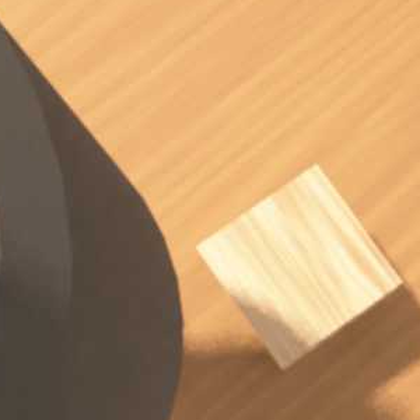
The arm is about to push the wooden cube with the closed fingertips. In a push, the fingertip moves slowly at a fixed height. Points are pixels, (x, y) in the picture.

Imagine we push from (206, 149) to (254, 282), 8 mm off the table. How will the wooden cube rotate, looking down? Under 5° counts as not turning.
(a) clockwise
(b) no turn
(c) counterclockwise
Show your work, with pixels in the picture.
In the picture, it goes mostly down.
The center of mass is at (298, 275).
The push's line passes left of the center of mass.
Pushing down, left of the center of mass, turns it counterclockwise.
Answer: c
